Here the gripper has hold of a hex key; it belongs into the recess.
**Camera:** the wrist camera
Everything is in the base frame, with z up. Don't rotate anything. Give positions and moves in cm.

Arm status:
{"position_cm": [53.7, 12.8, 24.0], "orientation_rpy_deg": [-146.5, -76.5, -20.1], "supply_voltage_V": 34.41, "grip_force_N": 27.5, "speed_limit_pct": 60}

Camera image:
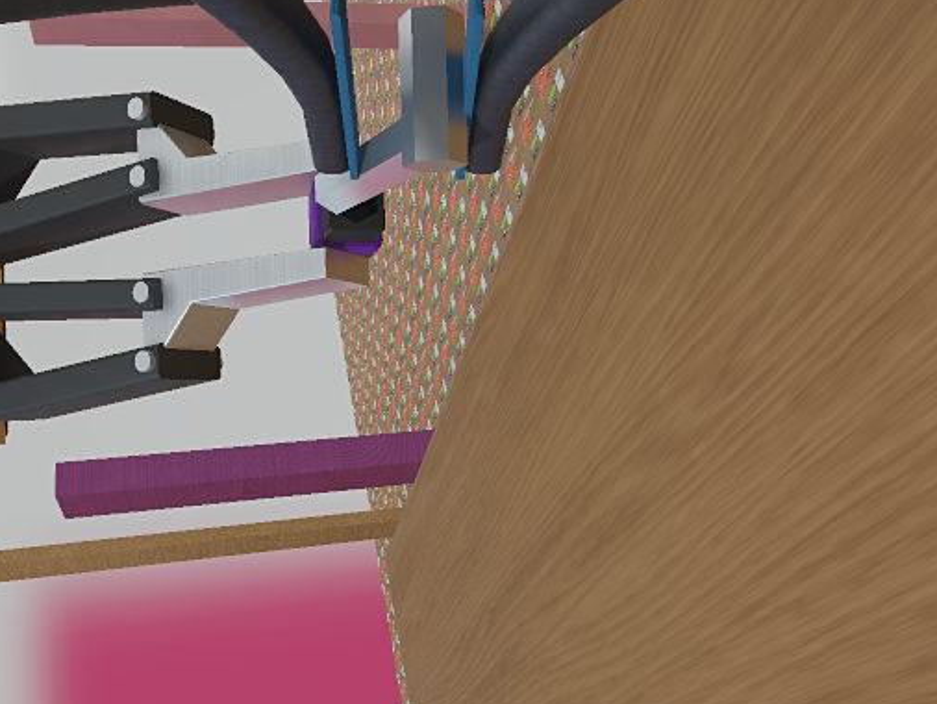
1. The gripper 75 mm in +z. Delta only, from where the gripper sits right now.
[0.0, 0.0, 7.5]
